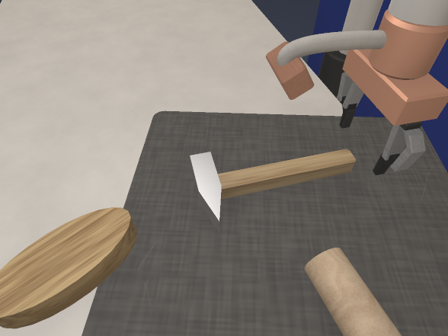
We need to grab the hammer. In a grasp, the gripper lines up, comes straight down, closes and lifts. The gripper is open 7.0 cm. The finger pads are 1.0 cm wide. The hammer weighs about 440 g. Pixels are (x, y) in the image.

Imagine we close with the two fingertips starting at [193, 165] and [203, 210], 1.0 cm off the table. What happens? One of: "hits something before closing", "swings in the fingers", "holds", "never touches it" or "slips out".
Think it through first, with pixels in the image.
Way in: a finger hits the hammer at [196, 155].
Answer: hits something before closing
